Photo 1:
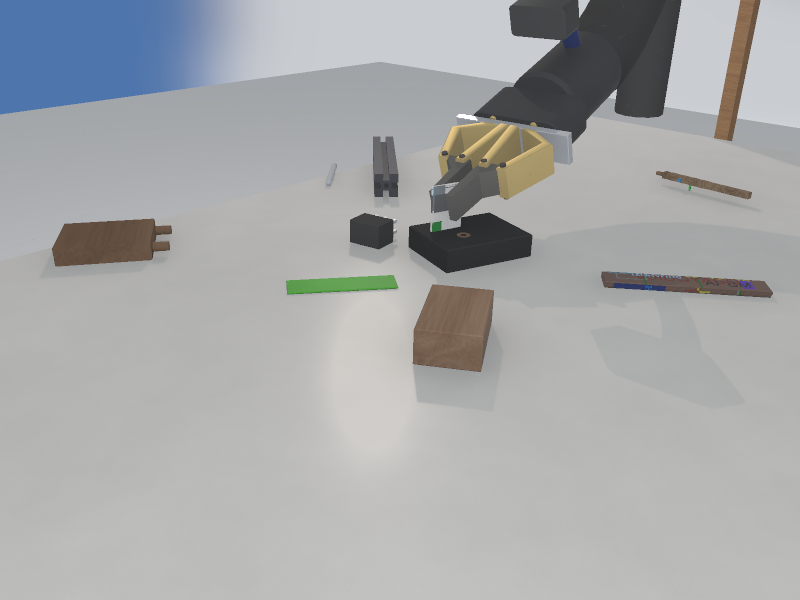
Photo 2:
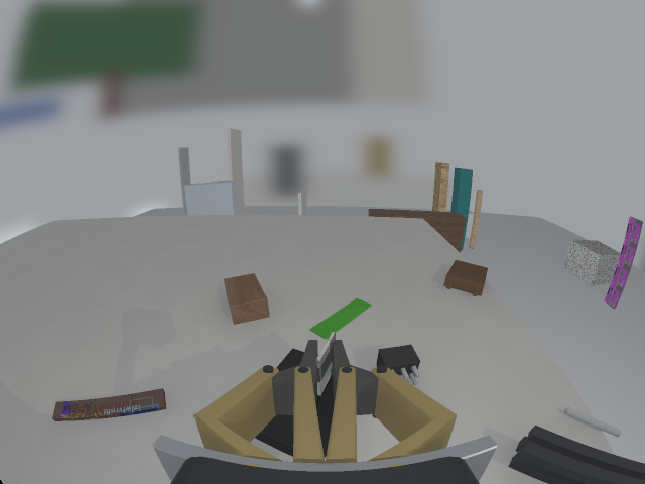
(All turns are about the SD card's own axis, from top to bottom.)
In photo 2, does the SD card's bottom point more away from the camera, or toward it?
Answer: Away
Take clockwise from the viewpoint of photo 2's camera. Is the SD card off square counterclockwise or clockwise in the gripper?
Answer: Clockwise
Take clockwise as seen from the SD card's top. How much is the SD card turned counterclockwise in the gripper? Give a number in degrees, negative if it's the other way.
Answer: -21
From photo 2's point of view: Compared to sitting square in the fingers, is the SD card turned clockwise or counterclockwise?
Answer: Clockwise
